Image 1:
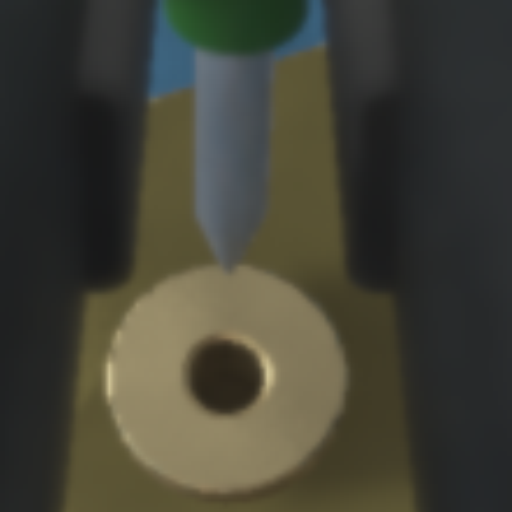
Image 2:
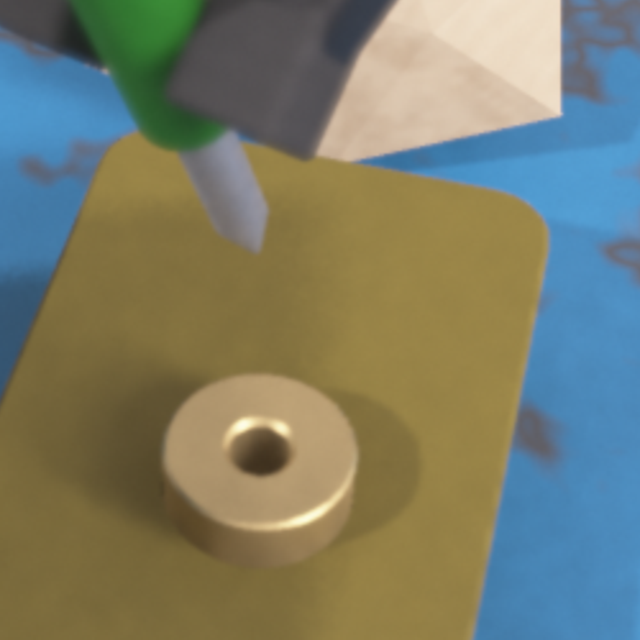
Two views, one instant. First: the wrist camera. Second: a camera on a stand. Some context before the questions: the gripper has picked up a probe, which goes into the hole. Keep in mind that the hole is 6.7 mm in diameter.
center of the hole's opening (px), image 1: (226, 375)
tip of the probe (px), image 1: (229, 269)
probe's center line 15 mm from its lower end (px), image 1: (232, 138)
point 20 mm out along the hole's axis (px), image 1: (221, 325)
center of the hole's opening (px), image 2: (260, 447)
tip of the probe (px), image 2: (255, 249)
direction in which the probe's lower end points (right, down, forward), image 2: [0.21, 0.36, 0.91]
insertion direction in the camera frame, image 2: [-0.01, 0.63, 0.77]
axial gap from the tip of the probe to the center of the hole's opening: 31.8 mm
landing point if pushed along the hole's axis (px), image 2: (246, 453)
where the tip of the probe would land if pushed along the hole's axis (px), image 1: (235, 358)
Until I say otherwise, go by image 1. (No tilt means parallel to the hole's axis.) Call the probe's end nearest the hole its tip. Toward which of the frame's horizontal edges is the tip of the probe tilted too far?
Toward the bottom edge
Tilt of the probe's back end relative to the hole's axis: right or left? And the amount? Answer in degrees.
1.8° right
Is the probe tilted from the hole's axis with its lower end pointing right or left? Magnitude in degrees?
1.8° left
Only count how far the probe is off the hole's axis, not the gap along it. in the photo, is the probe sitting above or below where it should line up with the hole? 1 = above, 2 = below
1
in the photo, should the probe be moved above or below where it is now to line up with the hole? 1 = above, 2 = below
2
